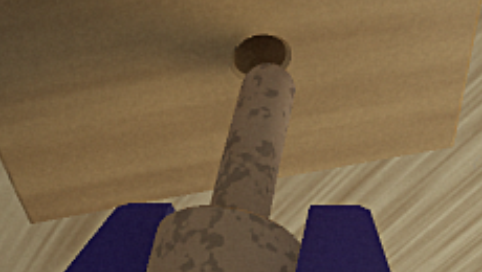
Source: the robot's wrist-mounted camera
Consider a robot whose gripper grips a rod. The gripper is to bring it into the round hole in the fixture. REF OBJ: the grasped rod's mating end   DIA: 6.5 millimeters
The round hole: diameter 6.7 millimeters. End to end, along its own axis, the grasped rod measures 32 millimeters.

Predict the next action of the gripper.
Tilt the rod's tail end 21 degrees right and 2 degrees towards the camera, pivoting on its leading end. Shift the rod 1.2 mm left. Then push it straight in.
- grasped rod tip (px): (273, 71)
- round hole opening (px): (260, 58)
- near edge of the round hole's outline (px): (255, 38)
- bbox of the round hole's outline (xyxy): [233, 37, 287, 79]
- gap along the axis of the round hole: 2.8 mm
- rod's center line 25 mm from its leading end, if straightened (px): (317, 236)
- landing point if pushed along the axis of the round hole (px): (269, 56)
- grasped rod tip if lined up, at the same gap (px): (264, 73)
